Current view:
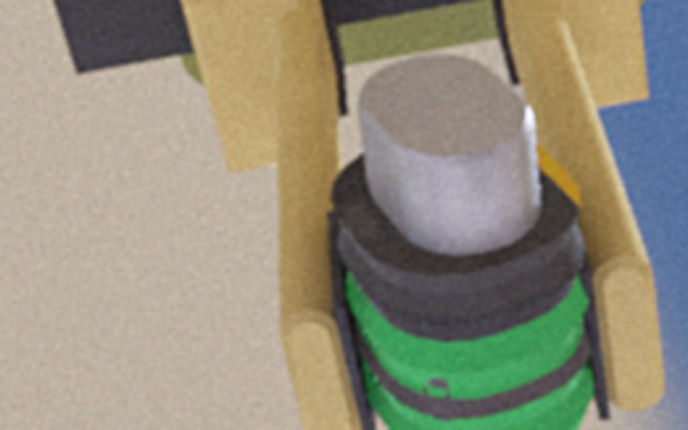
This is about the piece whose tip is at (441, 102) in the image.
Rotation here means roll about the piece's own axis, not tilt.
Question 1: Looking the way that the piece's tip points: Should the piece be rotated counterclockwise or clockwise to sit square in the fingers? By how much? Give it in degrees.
counterclockwise, 20°
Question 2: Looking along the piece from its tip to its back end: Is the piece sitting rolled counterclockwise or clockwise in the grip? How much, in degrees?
counterclockwise, 20°
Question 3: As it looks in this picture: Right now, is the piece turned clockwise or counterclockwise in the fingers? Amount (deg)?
counterclockwise, 20°
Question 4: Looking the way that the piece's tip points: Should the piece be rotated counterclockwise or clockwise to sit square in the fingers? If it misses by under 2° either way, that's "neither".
counterclockwise
